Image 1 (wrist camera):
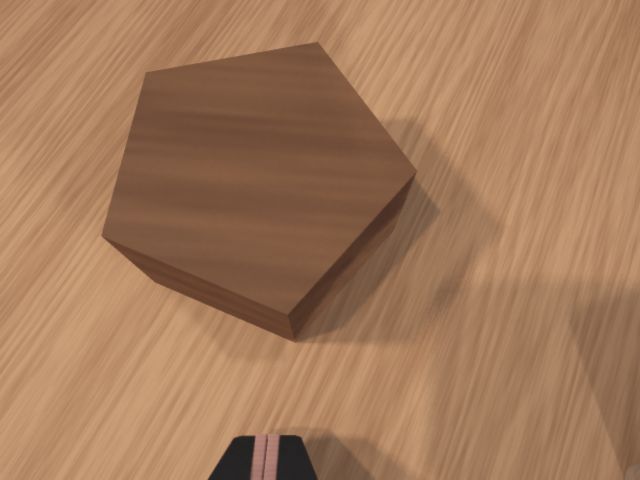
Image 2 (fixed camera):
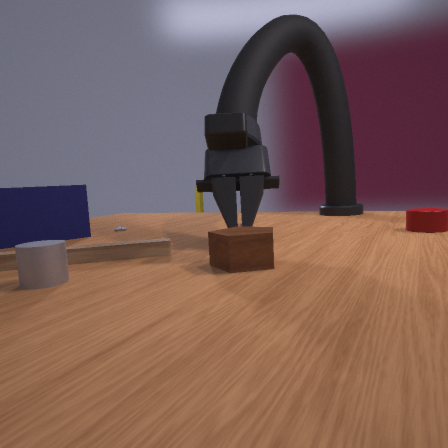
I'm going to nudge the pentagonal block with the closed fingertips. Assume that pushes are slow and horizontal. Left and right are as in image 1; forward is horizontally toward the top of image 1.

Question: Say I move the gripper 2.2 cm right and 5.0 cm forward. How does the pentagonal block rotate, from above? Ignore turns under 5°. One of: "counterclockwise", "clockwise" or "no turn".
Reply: counterclockwise

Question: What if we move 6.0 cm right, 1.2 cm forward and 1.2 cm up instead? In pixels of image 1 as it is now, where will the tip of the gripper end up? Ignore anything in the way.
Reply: (576, 382)
